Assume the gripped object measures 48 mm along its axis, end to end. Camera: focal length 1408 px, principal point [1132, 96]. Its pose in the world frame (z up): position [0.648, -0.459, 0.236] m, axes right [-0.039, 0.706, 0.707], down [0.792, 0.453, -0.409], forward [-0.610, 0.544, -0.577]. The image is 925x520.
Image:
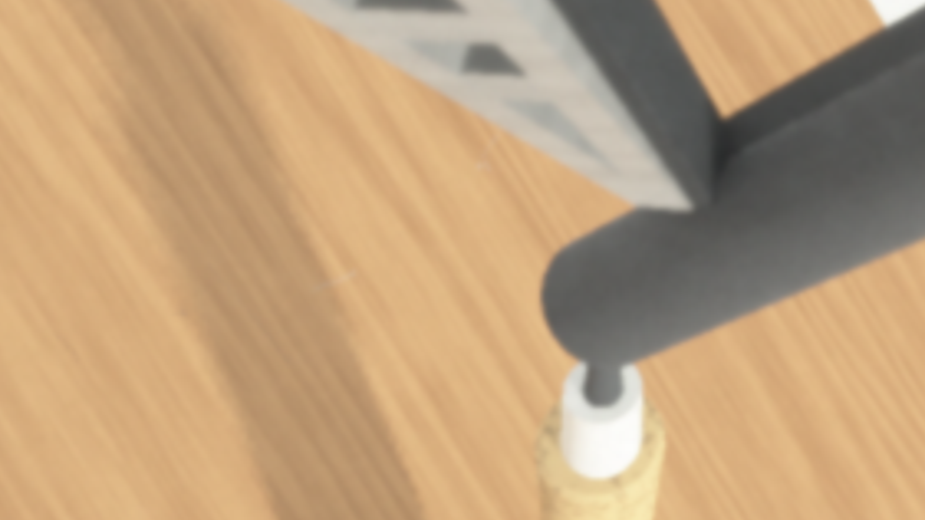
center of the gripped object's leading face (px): [603, 302]
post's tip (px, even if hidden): [604, 348]
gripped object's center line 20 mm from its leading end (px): [763, 225]
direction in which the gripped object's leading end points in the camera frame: [-0.75, 0.34, 0.56]
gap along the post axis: 2.6 mm
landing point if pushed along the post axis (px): [603, 314]
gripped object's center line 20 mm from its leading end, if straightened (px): [607, 188]

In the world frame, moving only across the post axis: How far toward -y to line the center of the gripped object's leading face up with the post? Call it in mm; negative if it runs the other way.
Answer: -0.8

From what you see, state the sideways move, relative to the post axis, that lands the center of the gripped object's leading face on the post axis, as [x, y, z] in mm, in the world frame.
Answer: [2.6, 0.8, 0.1]

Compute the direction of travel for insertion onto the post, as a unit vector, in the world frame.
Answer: [-0.10, 0.44, -0.89]

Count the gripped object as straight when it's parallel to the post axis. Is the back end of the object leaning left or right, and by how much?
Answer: Right, 30°

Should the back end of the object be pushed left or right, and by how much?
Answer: Left, 30°

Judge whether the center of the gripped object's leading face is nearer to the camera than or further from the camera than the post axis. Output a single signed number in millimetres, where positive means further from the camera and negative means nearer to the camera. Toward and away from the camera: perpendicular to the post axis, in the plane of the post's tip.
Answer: 2.7

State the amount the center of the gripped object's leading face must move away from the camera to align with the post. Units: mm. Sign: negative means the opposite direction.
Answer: -2.7

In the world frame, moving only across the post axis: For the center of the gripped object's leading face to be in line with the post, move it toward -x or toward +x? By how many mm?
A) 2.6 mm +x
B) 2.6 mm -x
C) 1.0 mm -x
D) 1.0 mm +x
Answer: A
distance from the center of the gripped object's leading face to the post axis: 2.7 mm
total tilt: 30°
